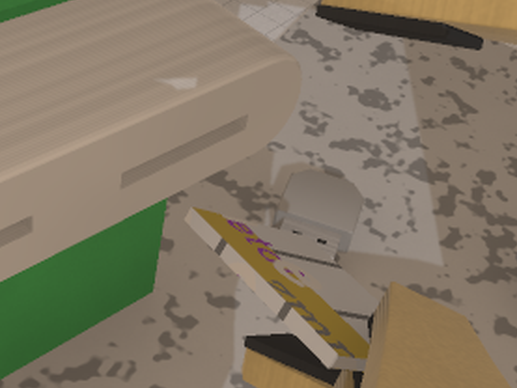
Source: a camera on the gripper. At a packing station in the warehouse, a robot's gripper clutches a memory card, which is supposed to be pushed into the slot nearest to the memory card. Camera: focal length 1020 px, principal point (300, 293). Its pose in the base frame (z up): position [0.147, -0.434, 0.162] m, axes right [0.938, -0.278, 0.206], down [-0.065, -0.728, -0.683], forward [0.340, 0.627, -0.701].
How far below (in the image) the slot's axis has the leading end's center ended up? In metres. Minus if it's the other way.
0.0032
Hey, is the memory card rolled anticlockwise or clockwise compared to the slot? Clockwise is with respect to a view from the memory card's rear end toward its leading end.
clockwise
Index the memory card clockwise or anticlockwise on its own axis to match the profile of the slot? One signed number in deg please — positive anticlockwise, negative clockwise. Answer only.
30
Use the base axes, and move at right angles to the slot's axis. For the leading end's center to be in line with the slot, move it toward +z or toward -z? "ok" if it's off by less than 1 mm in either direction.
+z
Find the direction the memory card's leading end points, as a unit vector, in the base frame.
[-0.31, 0.94, -0.14]
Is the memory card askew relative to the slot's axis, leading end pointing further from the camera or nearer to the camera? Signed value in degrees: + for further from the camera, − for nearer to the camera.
15
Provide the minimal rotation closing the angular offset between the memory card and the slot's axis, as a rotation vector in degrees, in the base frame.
[7, 4, 13]
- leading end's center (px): (249, 228)
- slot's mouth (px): (187, 149)
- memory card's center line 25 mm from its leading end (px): (359, 334)
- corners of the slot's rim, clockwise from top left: (121, 172), (248, 113), (245, 129), (120, 189)
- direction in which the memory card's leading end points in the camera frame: [-0.58, -0.57, 0.58]
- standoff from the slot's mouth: 0.0152 m
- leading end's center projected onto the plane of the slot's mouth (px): (175, 168)
